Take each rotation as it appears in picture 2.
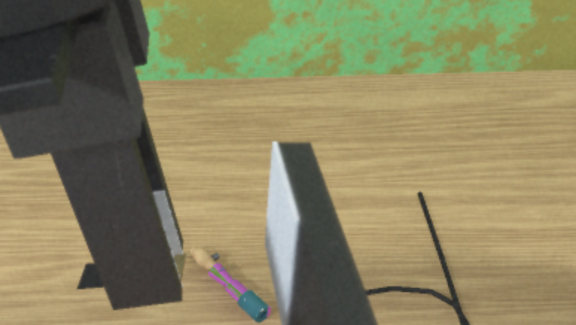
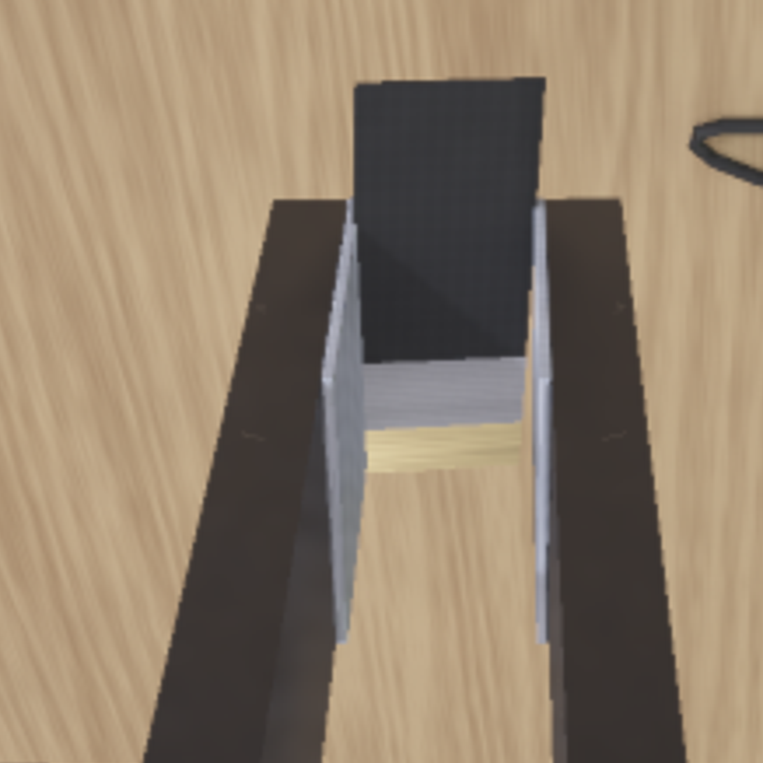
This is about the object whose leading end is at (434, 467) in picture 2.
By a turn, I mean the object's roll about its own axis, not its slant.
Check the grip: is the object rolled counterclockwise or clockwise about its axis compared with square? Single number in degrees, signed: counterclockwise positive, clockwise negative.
+11
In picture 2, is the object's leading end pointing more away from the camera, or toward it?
Away
